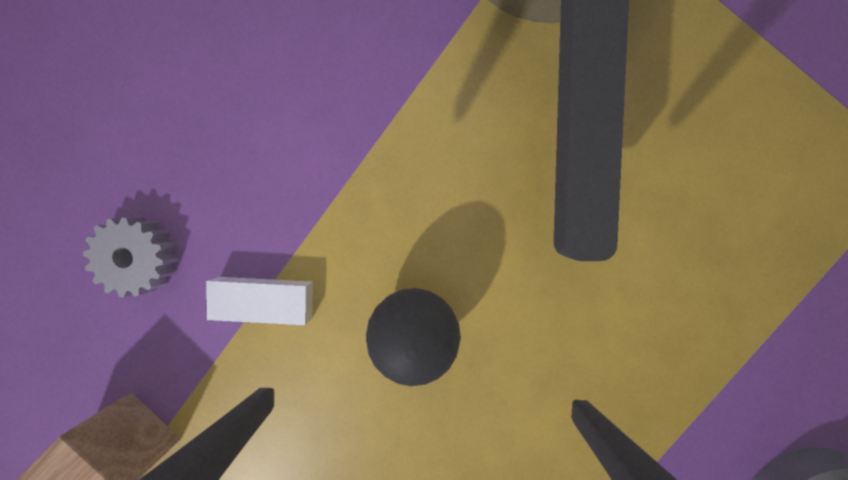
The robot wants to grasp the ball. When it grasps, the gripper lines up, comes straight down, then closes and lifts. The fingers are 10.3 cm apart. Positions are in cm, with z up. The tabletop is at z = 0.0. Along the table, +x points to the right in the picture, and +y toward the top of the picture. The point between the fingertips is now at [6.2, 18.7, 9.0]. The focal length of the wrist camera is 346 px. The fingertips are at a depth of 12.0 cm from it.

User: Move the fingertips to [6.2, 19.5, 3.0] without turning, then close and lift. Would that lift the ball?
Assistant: Yes.
